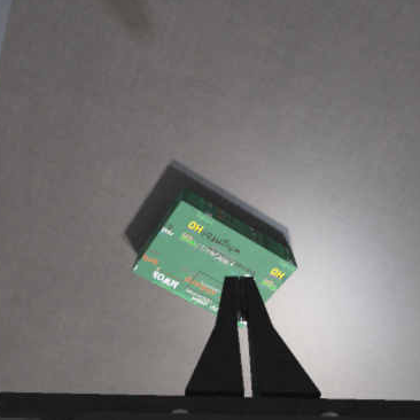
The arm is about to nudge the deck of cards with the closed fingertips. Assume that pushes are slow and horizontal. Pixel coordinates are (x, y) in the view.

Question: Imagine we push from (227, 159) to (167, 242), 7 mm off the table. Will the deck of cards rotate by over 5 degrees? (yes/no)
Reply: yes
